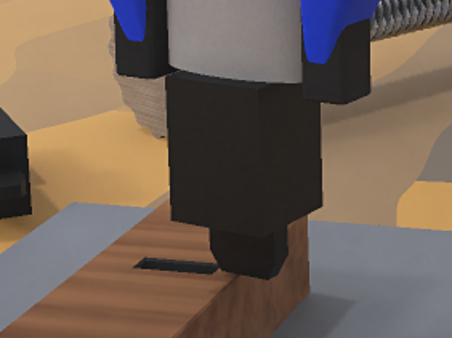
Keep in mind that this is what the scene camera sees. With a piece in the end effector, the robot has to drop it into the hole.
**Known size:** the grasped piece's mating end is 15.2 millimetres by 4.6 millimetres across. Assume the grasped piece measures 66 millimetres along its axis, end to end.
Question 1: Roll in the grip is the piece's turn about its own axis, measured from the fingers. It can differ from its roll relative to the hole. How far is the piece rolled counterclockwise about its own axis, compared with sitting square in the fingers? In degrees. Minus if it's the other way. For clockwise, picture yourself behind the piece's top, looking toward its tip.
0
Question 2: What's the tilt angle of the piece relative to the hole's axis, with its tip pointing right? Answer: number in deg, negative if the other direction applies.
0
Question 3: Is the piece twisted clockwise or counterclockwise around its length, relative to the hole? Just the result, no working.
Clockwise
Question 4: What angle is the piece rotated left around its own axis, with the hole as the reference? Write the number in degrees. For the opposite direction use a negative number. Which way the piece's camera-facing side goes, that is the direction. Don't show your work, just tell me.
14
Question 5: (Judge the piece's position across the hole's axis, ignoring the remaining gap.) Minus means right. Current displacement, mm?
-14 mm
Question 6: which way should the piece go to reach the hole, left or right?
left
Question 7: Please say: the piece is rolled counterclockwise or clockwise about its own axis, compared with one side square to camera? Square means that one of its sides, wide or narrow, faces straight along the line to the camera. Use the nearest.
Clockwise
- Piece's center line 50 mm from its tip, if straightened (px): [239, 20]
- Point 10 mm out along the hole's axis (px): [175, 217]
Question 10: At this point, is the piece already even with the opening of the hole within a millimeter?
Yes
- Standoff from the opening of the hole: 1 mm
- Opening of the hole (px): [177, 265]
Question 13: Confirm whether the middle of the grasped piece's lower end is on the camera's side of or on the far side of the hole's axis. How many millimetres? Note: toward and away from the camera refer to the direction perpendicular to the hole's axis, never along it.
Camera's side, 8 mm
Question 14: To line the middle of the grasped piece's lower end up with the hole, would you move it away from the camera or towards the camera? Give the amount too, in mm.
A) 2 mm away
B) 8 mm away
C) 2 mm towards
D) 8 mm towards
B
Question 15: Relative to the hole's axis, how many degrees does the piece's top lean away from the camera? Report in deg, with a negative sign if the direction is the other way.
0
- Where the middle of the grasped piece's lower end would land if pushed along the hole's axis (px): [249, 276]
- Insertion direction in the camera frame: [0.02, 0.97, 0.22]
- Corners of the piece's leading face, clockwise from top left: [221, 271], [231, 265], [277, 275], [268, 280]
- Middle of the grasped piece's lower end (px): [249, 273]
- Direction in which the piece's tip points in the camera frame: [0.02, 0.98, 0.22]
